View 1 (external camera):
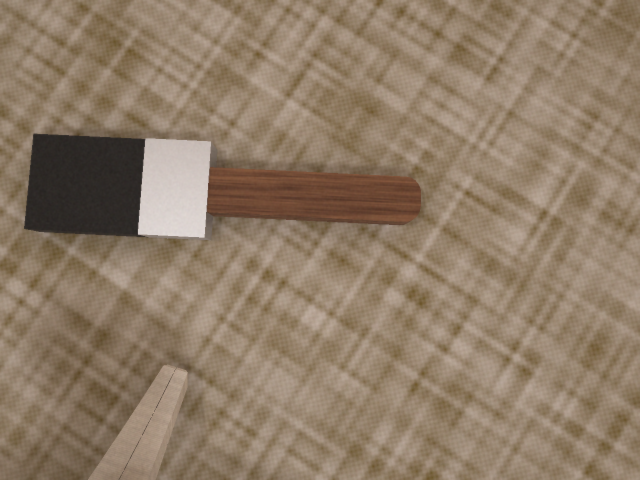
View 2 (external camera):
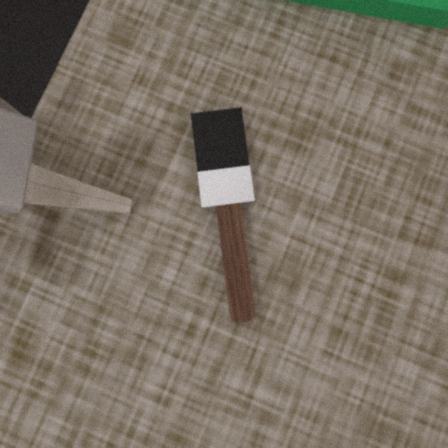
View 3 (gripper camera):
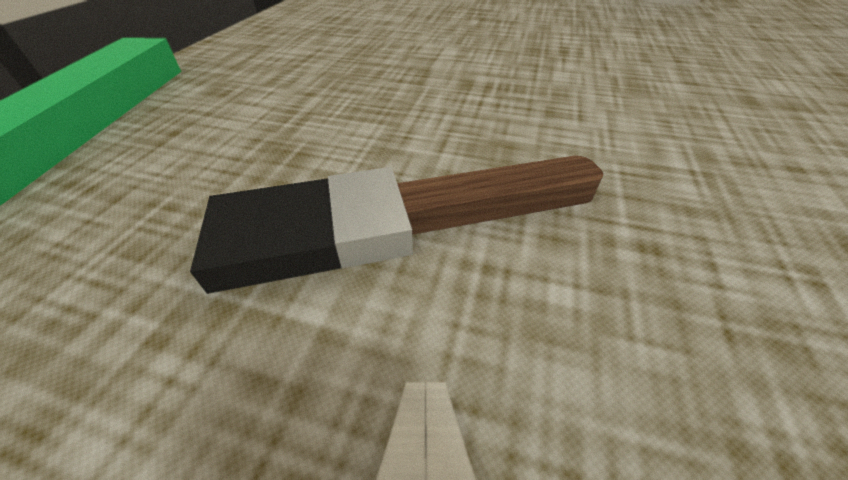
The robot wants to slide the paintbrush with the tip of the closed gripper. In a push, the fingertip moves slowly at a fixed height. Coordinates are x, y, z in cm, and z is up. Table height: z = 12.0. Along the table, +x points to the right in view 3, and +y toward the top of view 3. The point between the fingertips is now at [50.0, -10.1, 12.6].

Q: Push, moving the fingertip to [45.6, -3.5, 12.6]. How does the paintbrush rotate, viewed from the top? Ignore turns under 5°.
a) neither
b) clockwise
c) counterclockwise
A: b

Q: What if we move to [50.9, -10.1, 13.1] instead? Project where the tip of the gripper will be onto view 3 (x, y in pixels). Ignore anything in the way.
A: [463, 394]
